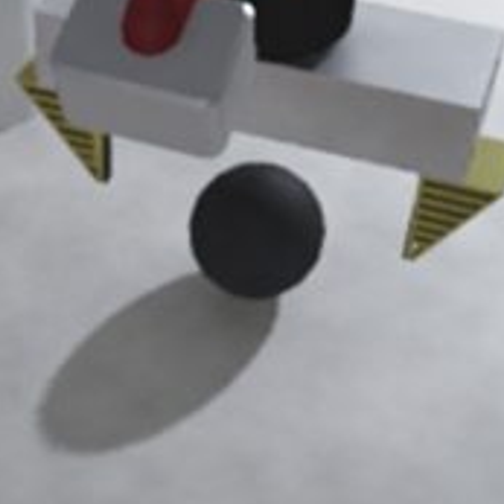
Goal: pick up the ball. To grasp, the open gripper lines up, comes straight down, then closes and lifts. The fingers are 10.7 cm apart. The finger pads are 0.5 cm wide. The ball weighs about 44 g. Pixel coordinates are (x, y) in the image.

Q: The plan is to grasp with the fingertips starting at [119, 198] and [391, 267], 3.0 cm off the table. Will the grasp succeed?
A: Yes
